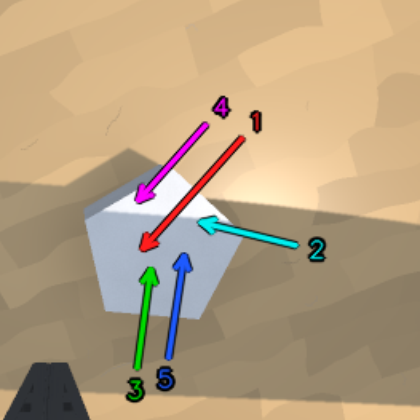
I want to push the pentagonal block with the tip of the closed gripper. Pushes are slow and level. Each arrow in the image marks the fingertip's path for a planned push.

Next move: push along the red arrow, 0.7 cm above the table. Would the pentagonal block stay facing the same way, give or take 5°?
Yes
